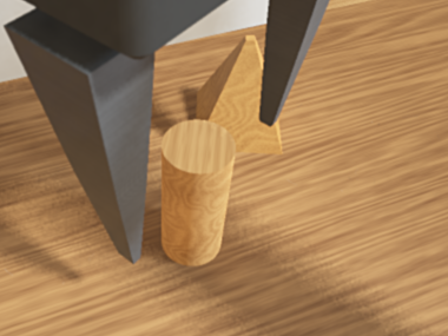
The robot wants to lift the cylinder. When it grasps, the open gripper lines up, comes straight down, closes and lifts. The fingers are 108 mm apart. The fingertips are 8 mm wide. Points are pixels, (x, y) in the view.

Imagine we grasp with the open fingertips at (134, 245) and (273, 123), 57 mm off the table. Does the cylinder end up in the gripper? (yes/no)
yes
